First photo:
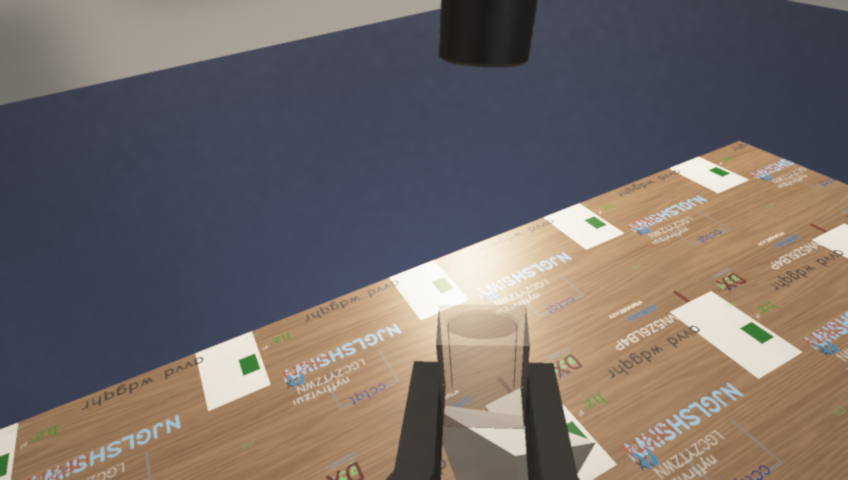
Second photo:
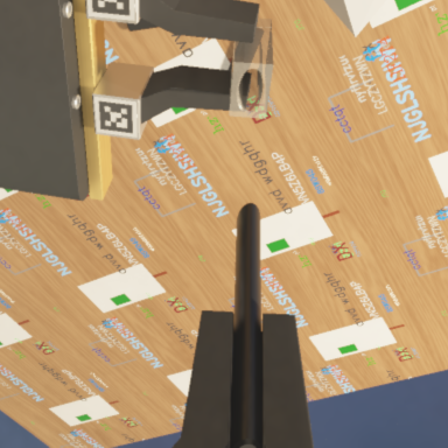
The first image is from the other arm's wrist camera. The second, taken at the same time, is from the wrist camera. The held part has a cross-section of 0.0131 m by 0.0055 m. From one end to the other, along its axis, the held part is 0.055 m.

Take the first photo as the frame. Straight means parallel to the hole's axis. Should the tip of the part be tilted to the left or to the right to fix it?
The tip should be tilted to the right.

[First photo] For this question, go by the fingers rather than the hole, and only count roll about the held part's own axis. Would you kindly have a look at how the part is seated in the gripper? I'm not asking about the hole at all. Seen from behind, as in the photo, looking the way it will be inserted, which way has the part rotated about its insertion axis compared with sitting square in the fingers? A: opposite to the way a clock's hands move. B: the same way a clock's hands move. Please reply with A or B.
B
